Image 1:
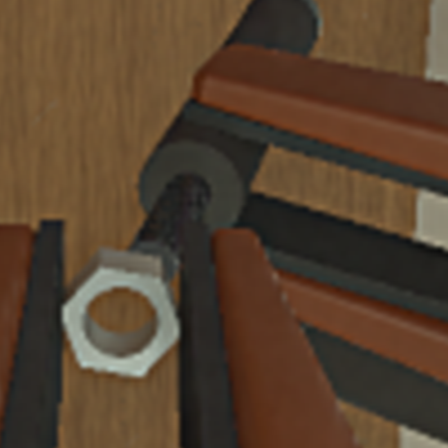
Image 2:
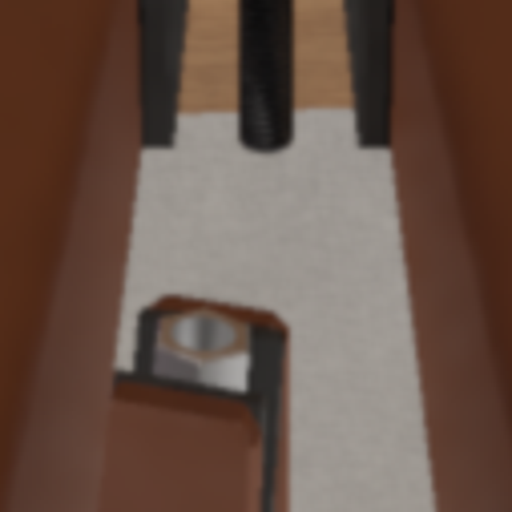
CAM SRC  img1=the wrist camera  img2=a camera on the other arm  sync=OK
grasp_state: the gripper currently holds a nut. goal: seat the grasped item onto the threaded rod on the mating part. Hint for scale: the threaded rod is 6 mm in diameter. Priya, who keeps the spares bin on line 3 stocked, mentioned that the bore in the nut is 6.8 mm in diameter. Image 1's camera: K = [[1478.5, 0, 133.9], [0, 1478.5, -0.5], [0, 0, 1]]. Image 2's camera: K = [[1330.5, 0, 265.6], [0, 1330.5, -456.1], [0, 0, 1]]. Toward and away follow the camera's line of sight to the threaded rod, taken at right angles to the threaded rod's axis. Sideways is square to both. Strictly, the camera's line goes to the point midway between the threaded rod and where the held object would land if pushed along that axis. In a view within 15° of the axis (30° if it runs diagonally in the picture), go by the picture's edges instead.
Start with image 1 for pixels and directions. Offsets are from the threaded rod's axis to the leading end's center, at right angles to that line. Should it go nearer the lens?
No

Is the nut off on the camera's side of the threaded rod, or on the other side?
the camera's side

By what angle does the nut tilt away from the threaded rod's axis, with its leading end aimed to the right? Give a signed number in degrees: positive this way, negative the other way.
-11

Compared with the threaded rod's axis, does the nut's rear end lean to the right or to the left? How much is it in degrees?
Right, 11°

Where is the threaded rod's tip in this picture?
(149, 265)

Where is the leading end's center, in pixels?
(121, 299)

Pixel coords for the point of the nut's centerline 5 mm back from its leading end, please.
(120, 322)

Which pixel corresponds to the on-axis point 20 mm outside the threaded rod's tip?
(103, 350)

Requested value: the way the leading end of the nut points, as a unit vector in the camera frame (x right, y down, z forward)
[0.00, -0.21, 0.98]

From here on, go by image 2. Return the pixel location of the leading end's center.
(203, 333)

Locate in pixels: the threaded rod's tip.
(266, 138)

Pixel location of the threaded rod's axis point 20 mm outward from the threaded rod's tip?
(266, 311)

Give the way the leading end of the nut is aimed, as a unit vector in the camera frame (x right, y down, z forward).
[0.08, -0.99, 0.07]

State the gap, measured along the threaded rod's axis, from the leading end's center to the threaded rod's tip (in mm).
21.8 mm

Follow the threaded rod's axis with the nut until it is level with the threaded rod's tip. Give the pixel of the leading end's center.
(201, 144)

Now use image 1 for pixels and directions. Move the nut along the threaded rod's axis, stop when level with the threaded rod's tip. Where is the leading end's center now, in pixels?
(170, 211)

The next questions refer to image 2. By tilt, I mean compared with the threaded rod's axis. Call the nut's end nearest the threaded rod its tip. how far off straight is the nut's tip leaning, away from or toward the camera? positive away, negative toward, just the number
+13°

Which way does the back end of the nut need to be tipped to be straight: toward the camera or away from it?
The back end needs to be tipped away from the camera.
